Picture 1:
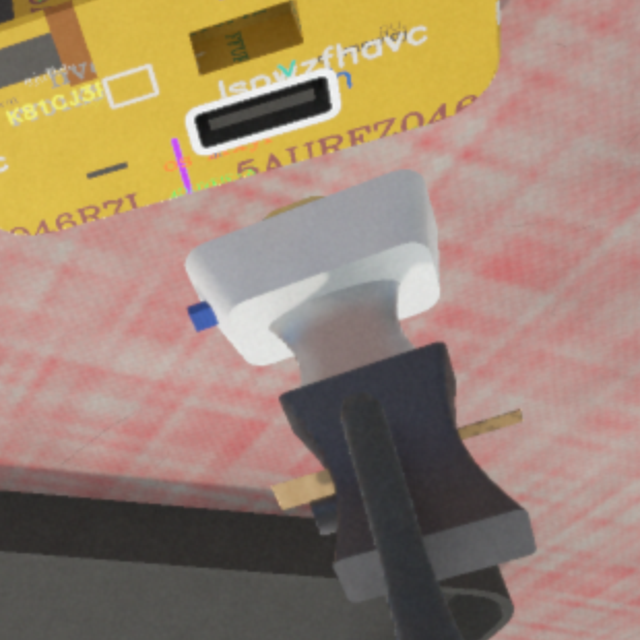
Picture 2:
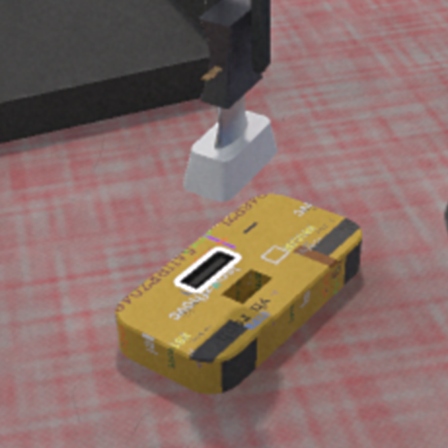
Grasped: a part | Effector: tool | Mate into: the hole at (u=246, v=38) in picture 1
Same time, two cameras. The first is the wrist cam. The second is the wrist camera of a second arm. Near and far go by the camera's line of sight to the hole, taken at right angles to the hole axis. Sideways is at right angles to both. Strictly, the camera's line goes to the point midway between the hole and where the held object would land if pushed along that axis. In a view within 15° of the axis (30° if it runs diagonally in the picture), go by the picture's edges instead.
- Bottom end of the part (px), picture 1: (294, 210)
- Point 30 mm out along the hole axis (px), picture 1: (294, 182)
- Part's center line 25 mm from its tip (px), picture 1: (351, 352)
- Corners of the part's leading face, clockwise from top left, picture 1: (271, 211), (312, 195), (316, 209), (276, 224)
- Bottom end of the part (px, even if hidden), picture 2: (230, 191)
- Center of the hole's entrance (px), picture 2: (247, 286)
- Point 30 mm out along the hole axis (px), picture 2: (246, 195)
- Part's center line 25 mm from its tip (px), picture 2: (231, 109)
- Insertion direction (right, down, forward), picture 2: [0.08, 0.74, 0.67]
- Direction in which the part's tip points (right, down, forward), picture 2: [0.05, 0.69, 0.72]
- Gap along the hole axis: 28.9 mm
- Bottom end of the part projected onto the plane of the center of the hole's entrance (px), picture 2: (231, 277)
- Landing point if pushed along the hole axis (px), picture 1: (248, 72)
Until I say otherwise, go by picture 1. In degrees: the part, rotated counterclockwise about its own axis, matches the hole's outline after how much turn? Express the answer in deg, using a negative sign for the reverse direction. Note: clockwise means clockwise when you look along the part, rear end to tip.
-6
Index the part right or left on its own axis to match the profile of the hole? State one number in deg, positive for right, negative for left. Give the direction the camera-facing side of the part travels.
6
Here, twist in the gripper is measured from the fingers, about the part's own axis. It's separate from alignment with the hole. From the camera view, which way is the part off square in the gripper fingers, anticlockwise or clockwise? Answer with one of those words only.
anticlockwise
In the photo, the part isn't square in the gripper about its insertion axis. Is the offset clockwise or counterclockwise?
Counterclockwise
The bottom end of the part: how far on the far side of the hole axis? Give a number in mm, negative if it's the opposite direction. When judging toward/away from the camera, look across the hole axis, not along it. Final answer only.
5.7
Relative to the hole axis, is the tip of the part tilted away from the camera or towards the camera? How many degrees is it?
3° away
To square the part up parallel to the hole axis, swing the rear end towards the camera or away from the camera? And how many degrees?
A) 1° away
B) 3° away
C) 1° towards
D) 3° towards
B
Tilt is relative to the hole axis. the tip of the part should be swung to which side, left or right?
right
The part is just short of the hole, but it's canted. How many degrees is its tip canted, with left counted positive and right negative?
+2°
